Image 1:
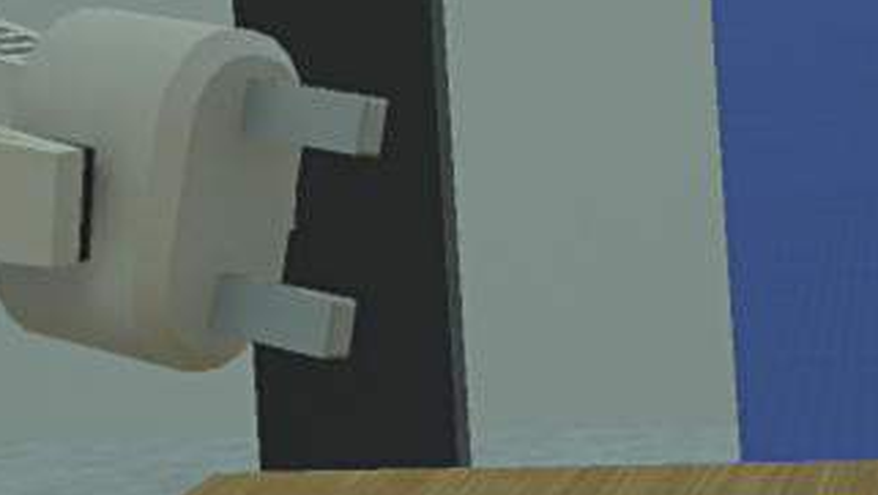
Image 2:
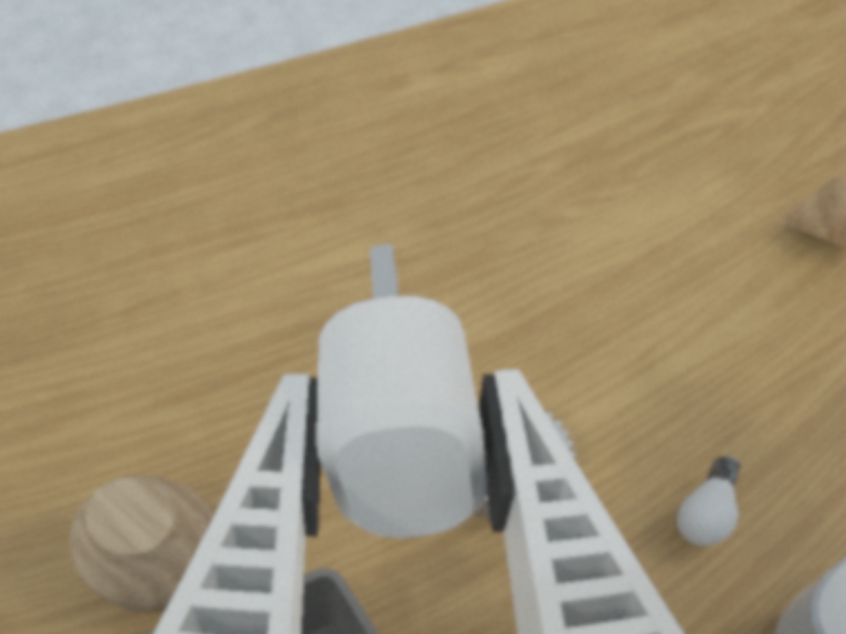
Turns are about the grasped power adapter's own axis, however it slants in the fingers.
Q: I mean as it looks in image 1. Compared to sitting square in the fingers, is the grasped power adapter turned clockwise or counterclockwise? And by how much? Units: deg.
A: Clockwise, 9 degrees
